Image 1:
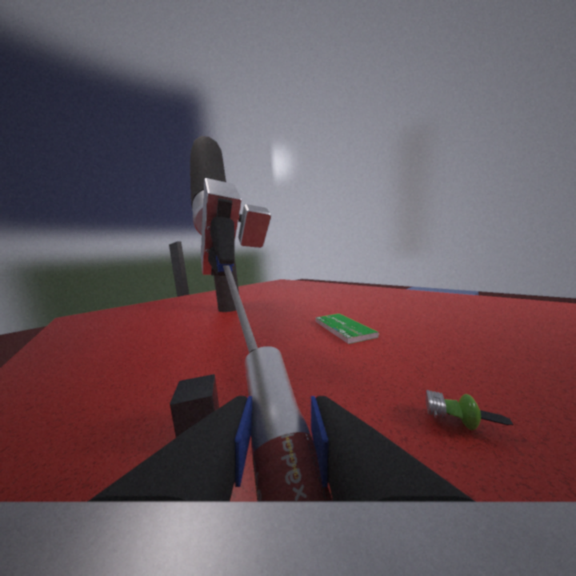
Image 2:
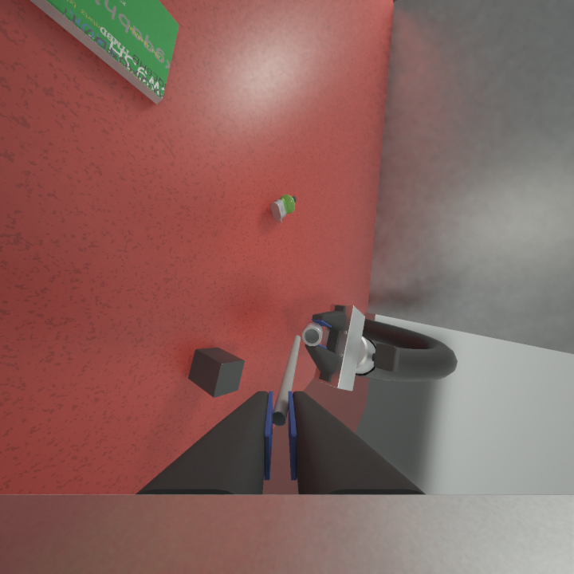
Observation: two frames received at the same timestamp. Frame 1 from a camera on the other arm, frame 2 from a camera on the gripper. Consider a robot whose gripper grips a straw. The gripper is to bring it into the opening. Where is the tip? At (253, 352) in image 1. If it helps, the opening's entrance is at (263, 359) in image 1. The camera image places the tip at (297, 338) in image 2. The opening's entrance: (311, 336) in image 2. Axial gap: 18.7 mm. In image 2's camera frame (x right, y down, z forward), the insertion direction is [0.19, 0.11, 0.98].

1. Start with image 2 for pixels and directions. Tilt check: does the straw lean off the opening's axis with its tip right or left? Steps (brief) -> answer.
Tip at (297, 338)
50 mm back along its center line: (293, 354)
If it were straight, that would be at (290, 346)
The difference has a component of 2.7 px right
At about 1.17 px/mm, that's 2.7 / 1.17 = 2.3 mm
Its tail end leans asin(2.3 / 50) = 3° that way, so its tip points left
So: Left
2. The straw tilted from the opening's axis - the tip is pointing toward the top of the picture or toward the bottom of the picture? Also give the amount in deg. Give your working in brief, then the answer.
Tip at (297, 338)
50 mm back along its center line: (293, 354)
If it were straight, that would be at (290, 346)
The difference has a component of 7.8 px toward the bottom of the picture
At about 1.21 px/mm, that's 7.8 / 1.21 = 6.4 mm
Its tail end leans asin(6.4 / 50) = 7° that way, so its tip points toward the top of the picture
So: Up, 7 degrees
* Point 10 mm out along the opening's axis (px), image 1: (260, 346)
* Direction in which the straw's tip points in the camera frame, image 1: [0.36, 0.57, -0.74]
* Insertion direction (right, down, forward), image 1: [0.25, 0.53, -0.81]
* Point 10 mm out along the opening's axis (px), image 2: (311, 337)
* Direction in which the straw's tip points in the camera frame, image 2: [0.15, -0.02, 0.99]
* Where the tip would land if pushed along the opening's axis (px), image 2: (299, 336)
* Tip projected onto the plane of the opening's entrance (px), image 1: (258, 374)
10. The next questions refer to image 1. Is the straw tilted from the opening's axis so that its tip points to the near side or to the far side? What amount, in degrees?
Far side, 5 degrees
